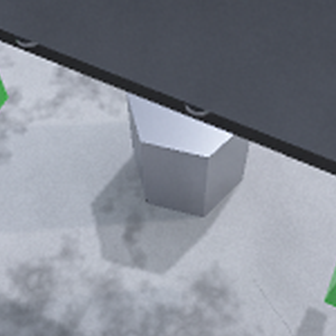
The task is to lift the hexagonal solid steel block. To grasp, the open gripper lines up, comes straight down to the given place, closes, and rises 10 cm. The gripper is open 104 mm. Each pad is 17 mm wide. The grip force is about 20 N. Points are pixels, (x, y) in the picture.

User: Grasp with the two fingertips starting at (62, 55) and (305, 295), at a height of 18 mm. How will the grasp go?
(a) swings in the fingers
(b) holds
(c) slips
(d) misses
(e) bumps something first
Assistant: b
